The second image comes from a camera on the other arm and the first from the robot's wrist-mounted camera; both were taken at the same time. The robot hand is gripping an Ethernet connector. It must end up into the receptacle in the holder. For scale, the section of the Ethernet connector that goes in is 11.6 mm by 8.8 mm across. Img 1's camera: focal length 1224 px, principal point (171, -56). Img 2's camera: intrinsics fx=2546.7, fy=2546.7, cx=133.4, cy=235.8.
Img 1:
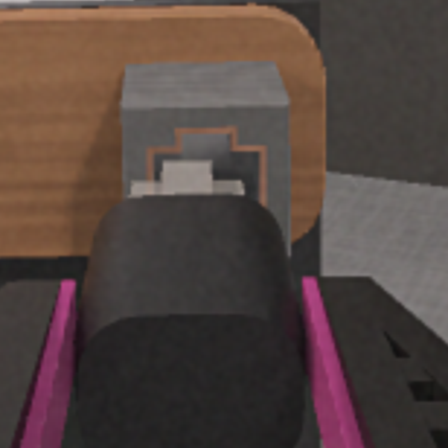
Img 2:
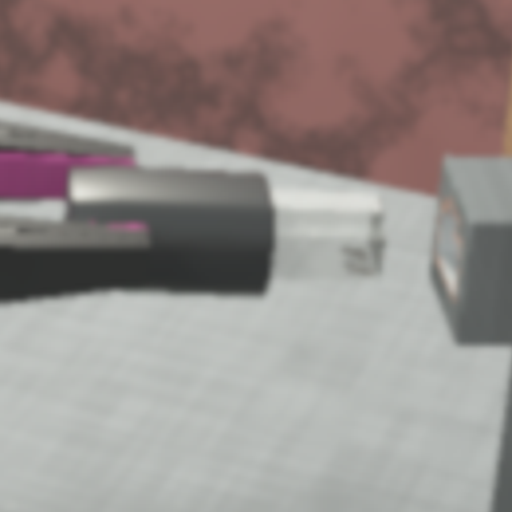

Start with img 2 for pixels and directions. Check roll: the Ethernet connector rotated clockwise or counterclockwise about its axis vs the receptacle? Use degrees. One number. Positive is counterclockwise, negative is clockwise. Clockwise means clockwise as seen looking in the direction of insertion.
0
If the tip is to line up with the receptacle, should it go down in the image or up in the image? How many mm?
Down, 1.3 mm
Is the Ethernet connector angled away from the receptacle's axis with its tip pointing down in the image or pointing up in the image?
Down
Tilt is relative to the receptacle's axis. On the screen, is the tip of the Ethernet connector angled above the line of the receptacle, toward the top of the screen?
No
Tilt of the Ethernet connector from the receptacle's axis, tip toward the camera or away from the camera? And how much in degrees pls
0°
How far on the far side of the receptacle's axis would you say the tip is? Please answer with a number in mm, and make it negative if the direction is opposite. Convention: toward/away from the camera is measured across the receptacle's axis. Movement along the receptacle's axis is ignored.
2.0
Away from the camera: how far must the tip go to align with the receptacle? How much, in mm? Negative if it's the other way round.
-2.0
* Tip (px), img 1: (187, 211)
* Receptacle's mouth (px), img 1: (206, 182)
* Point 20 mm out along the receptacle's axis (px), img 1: (214, 251)
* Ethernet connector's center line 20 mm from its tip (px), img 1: (188, 283)
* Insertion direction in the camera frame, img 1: [-0.01, -0.14, 0.99]
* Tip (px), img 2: (376, 239)
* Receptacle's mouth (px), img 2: (448, 250)
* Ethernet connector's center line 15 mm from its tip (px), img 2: (265, 234)
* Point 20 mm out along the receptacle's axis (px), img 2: (299, 248)
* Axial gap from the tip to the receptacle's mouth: 9.3 mm
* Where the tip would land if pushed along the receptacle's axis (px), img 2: (445, 240)
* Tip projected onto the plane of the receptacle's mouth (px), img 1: (185, 181)
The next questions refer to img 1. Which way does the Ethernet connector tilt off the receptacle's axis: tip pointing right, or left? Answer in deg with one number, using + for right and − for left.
1
